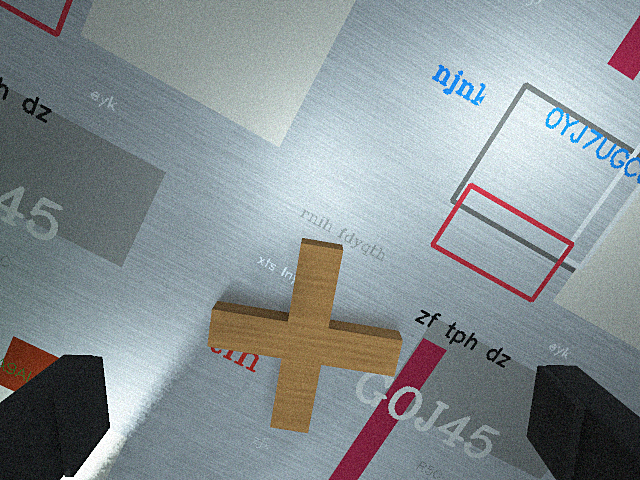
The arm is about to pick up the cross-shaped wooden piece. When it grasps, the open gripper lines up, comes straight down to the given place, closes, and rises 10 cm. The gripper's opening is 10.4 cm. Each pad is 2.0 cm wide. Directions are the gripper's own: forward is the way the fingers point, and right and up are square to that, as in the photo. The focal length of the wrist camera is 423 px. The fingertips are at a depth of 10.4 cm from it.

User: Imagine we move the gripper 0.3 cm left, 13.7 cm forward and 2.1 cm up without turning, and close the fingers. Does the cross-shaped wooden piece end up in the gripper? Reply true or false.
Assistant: false
